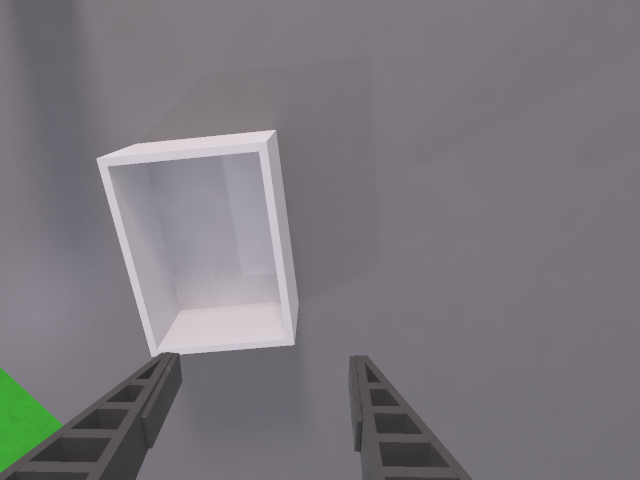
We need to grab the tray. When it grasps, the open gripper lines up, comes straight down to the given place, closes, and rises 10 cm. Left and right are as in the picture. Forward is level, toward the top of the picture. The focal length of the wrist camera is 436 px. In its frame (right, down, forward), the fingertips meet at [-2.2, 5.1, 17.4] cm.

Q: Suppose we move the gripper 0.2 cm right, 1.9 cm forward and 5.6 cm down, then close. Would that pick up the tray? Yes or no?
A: Yes
